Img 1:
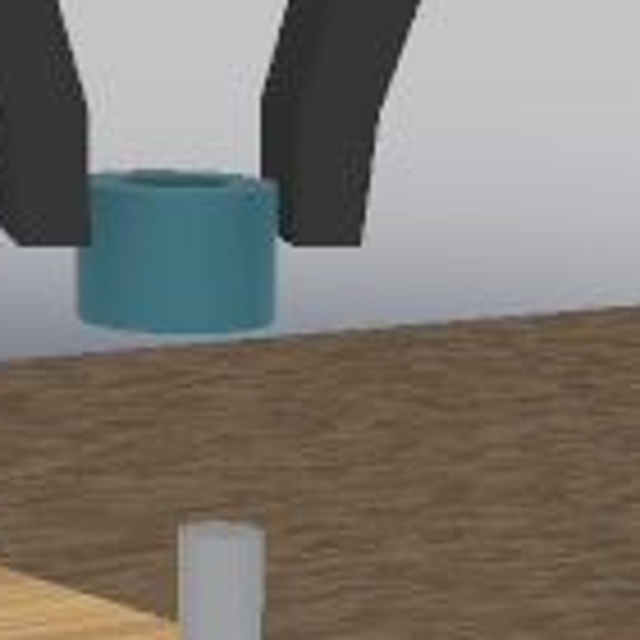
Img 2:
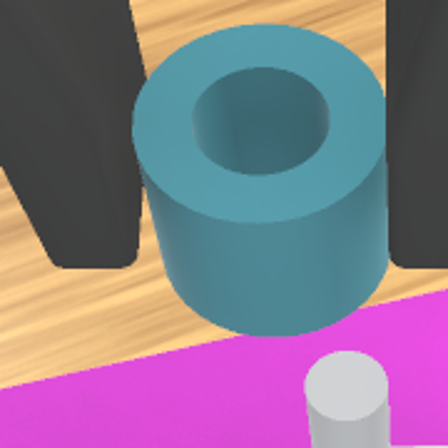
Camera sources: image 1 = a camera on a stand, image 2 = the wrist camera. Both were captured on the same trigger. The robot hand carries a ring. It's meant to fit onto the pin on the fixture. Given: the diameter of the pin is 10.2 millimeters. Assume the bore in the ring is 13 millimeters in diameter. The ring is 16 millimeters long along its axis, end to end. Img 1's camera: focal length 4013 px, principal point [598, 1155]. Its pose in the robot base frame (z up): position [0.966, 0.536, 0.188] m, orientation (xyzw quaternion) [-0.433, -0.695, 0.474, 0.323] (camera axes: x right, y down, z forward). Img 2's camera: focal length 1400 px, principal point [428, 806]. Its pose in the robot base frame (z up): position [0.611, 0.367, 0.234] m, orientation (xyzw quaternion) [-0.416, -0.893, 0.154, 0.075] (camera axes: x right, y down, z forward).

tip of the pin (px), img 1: [220, 530]
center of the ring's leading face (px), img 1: [176, 319]
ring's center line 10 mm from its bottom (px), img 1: [176, 234]
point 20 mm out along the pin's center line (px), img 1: [221, 367]
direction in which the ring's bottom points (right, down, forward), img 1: [-0.04, 0.94, 0.34]
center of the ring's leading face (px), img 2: [277, 244]
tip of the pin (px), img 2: [346, 385]
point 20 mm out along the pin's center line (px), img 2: [337, 271]
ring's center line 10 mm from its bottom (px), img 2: [267, 171]
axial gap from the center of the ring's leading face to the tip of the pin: 26 mm
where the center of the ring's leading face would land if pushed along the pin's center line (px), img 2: [297, 397]
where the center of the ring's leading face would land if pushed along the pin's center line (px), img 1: [175, 533]
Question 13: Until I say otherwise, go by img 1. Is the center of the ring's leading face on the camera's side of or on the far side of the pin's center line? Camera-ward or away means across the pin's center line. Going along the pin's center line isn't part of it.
camera's side
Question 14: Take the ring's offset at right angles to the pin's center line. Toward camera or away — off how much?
3 mm toward the camera.
